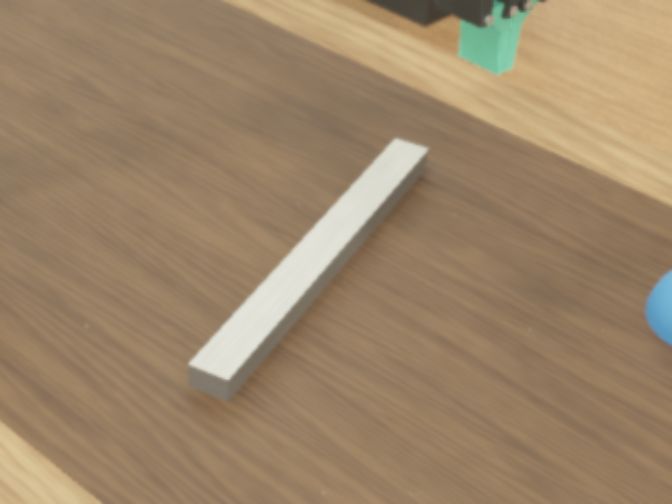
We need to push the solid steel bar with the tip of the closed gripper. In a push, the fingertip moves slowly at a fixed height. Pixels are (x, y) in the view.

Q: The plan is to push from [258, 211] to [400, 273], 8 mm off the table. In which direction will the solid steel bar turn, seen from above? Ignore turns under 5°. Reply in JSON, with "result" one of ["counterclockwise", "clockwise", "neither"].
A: {"result": "clockwise"}
